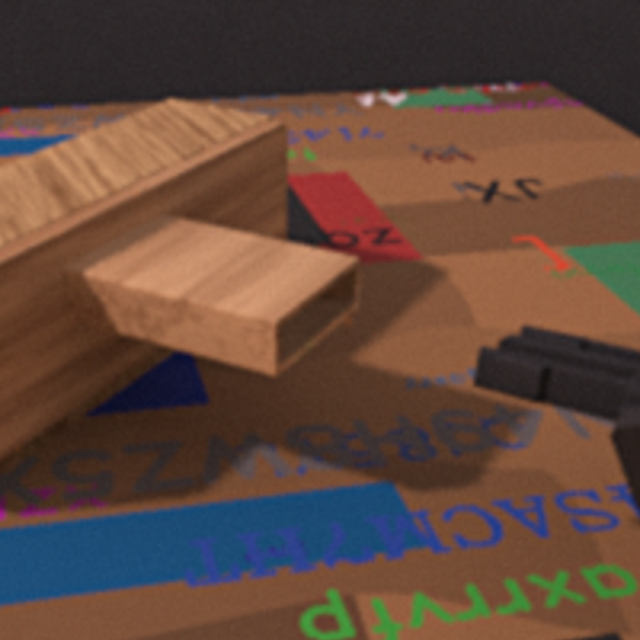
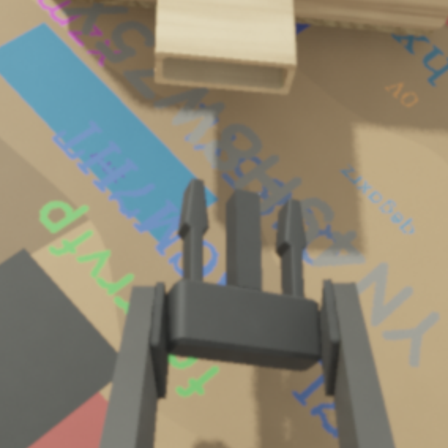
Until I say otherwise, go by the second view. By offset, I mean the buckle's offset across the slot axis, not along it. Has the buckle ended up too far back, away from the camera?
Yes
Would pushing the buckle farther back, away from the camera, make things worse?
Yes
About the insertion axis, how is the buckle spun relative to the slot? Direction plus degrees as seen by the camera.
CW 14°
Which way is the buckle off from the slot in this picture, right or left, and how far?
Right, 4 mm
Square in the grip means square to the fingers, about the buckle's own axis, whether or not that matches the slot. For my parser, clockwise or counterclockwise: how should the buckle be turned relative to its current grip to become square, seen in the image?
counterclockwise
